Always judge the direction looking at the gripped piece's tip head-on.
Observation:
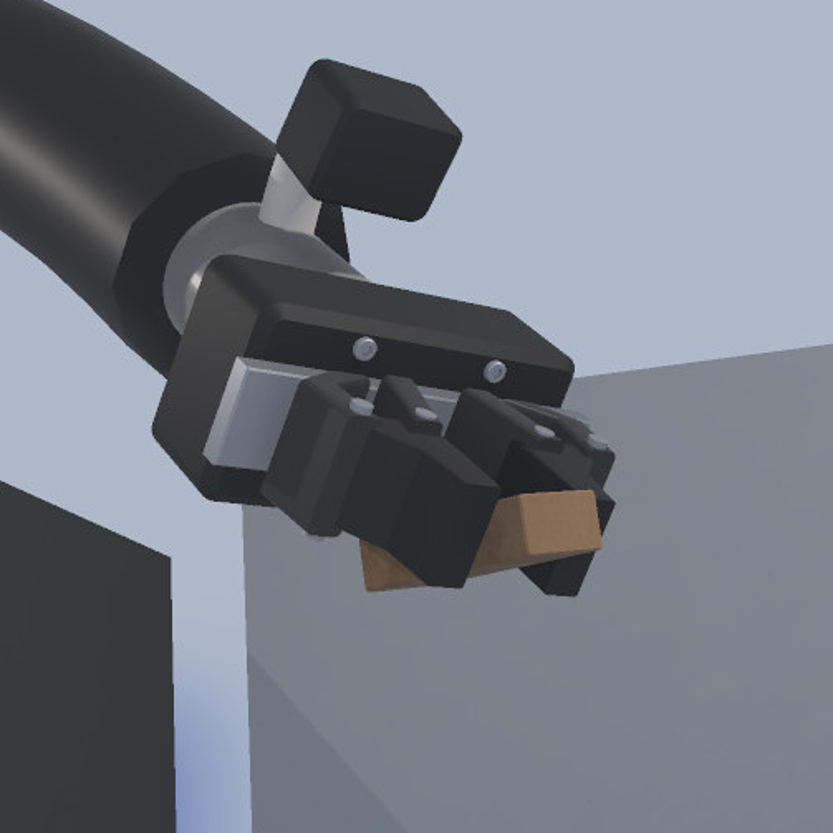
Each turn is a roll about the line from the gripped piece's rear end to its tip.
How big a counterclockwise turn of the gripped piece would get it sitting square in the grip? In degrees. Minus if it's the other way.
-8
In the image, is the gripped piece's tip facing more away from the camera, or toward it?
Toward
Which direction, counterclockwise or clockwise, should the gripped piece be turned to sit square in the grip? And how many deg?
Clockwise, 8°
